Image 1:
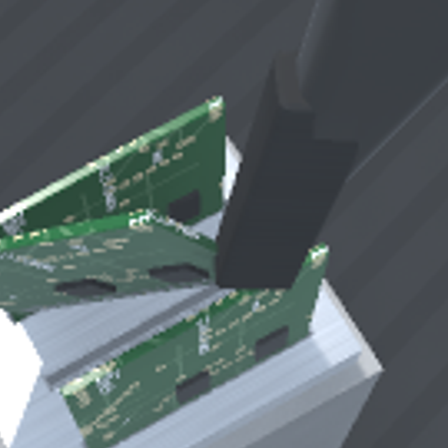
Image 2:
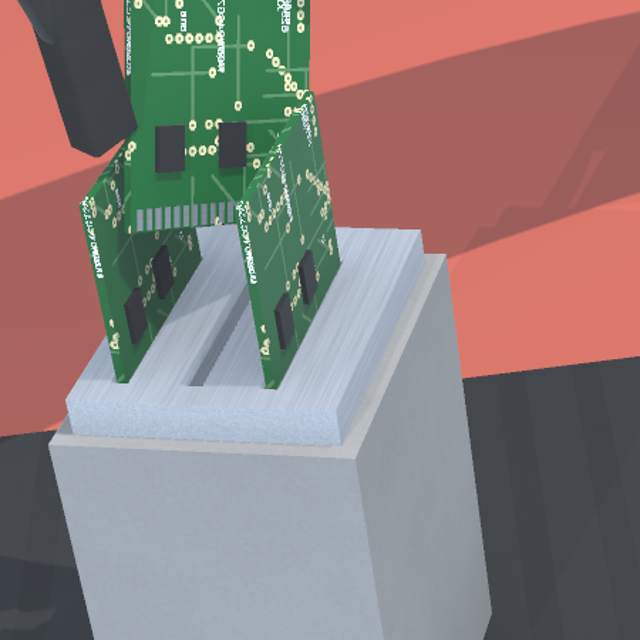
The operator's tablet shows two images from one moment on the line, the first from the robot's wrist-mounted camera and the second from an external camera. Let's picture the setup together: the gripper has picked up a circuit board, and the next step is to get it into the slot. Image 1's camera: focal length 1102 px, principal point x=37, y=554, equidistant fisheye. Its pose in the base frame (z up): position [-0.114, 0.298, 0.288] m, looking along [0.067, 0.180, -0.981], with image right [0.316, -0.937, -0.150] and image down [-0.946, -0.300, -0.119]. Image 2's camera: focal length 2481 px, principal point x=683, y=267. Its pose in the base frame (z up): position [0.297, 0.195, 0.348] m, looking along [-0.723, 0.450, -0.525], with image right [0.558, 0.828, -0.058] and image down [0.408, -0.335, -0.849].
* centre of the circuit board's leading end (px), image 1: x=139, y=290
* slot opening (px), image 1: x=157, y=321
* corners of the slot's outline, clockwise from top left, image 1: x=44, y=376, x=261, y=256, x=269, y=267, x=51, y=388
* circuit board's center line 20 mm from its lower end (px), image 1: x=75, y=271
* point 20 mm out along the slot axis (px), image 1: x=151, y=277
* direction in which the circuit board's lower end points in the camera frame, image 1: [0.51, -0.08, 0.86]
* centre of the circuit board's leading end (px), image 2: x=219, y=224
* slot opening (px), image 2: x=231, y=317
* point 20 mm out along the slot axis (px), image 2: x=214, y=220
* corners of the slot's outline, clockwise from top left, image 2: x=260, y=256, x=272, y=256, x=201, y=384, x=187, y=384
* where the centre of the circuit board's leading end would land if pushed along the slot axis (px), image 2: x=235, y=310
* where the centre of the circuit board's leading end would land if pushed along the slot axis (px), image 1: x=146, y=328
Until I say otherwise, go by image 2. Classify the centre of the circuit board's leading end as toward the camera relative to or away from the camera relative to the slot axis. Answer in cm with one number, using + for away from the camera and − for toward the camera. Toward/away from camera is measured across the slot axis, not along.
0.2
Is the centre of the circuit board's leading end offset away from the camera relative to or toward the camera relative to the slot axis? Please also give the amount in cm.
0.2 cm away
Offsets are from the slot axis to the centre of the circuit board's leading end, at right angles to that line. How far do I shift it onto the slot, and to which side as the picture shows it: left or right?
1 mm to the left
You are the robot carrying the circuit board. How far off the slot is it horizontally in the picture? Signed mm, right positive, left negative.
+1 mm
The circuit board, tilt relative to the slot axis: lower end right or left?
left
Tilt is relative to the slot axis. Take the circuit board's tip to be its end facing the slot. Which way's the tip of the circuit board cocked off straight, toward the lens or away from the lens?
Toward
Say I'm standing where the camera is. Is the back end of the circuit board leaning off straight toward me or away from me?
Away
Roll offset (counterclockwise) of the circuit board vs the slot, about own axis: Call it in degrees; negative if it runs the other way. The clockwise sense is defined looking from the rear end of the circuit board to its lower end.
-28.2
